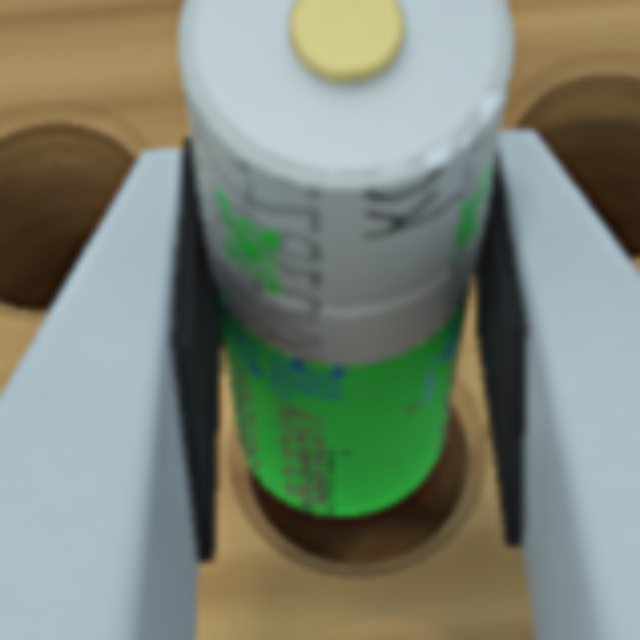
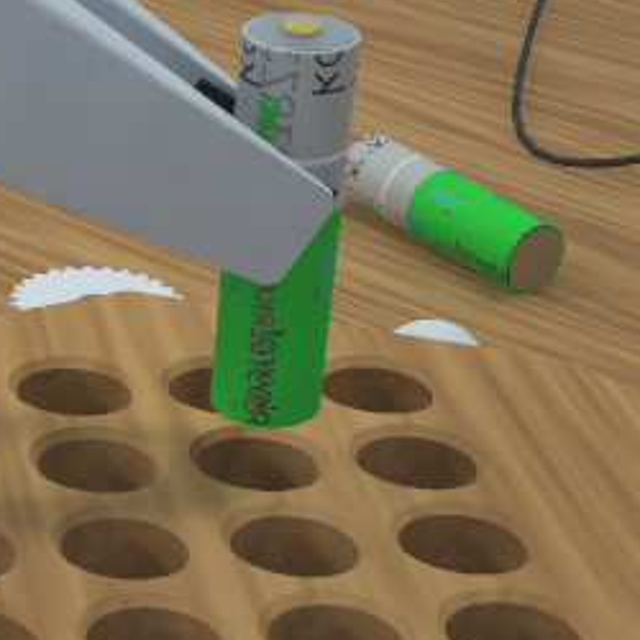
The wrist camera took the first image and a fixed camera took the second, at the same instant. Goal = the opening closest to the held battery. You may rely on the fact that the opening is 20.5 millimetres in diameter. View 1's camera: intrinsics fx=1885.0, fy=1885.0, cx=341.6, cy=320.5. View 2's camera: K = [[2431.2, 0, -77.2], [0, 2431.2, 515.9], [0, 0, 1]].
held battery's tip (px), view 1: [341, 414]
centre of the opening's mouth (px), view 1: [357, 451]
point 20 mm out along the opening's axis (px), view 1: [353, 371]
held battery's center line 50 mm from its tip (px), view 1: [344, 157]
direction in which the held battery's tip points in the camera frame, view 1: [0.00, 0.36, 0.93]
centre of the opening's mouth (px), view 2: [259, 457]
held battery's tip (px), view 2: [264, 403]
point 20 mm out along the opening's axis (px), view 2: [272, 350]
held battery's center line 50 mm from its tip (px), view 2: [292, 122]
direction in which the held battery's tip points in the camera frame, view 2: [-0.01, 0.86, 0.52]
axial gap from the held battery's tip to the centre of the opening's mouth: 10 mm
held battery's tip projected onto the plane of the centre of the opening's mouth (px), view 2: [258, 453]
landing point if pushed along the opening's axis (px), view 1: [343, 450]

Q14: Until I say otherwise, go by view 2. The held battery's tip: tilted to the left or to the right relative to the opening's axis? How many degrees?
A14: right, 1.2°

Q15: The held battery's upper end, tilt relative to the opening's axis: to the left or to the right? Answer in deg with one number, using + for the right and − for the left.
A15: -1.2

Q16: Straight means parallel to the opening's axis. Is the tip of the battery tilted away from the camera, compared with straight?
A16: Yes

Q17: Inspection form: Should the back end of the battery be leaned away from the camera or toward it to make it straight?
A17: The back end should be leaned 1.9° away from the camera.

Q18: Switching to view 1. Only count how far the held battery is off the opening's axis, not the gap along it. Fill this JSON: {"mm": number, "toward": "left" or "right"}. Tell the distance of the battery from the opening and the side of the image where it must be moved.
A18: {"mm": 1, "toward": "right"}

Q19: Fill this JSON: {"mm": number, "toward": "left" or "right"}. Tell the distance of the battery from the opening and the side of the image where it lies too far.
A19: {"mm": 1, "toward": "left"}
